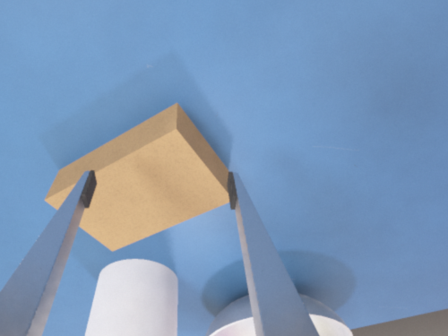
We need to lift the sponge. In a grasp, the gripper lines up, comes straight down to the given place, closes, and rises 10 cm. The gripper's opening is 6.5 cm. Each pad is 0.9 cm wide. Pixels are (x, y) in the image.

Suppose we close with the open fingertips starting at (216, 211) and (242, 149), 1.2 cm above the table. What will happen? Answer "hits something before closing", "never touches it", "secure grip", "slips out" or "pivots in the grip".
slips out
